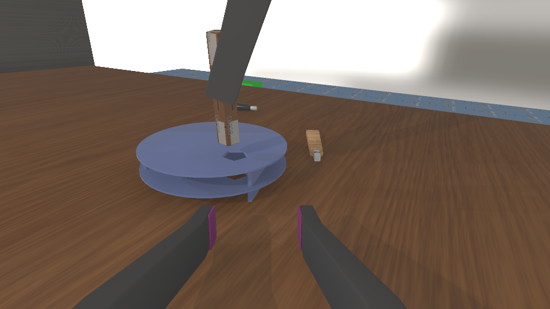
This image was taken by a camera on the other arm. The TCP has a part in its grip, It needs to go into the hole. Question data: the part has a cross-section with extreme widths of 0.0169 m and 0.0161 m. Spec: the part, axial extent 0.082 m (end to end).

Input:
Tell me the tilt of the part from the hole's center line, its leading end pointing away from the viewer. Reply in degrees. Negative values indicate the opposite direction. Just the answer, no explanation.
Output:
6
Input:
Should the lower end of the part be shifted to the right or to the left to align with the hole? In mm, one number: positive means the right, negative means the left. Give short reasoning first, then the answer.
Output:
Leading end at (229, 141), hole at (235, 154)
Gap along the axis ≈ 12.4 mm
Pushed straight in, it lands at (229, 155)
Its miss has a component of 5.6 px to the left
Scale that way ≈ 1.24 px/mm
Offset = 5.6 / 1.24 = 4.5 mm
Answer: 4.5
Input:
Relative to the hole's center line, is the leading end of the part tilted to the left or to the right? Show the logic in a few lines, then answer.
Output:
Leading end at (229, 141)
50 mm back along its center line: (223, 79)
If it were straight, that would be at (227, 77)
The difference has a component of 3.4 px to the left
At about 1.4 px/mm, that's 3.4 / 1.4 = 2.4 mm
Its top leans asin(2.4 / 50) = 3° that way, so its leading end points to the right
Answer: right
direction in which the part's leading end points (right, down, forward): [0.00, 0.87, 0.50]
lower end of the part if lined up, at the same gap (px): (234, 140)
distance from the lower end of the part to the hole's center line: 4.8 mm
